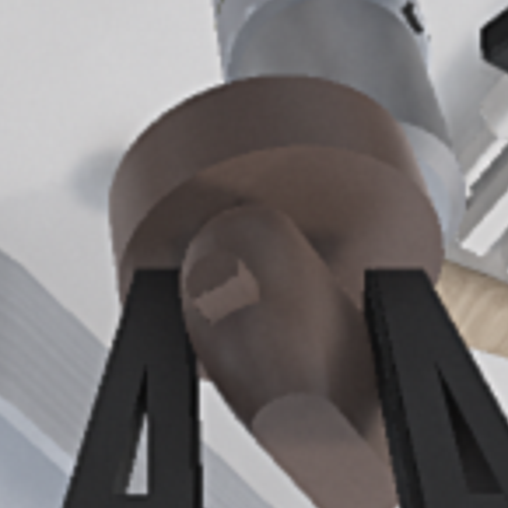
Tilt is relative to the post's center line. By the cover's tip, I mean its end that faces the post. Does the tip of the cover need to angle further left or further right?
Further right
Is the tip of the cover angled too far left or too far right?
Too far left
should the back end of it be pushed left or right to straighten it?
left
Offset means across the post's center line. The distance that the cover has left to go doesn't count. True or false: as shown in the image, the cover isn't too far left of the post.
False
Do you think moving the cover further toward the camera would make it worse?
Yes
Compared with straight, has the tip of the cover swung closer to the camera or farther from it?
closer
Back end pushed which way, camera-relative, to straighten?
Toward the camera.
